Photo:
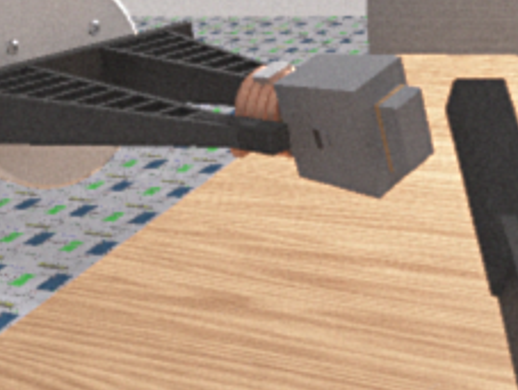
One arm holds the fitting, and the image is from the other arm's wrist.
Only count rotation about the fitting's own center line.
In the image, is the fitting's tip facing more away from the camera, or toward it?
Toward
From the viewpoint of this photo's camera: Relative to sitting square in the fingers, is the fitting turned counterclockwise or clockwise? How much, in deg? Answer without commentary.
13° counterclockwise
